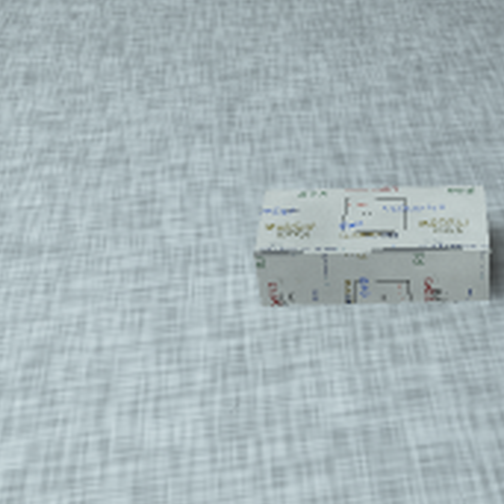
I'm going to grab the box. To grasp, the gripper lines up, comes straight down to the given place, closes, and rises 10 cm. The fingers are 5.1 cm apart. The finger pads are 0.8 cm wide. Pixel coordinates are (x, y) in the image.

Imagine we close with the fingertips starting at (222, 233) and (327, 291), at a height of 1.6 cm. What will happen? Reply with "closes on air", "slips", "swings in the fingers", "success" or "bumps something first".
slips
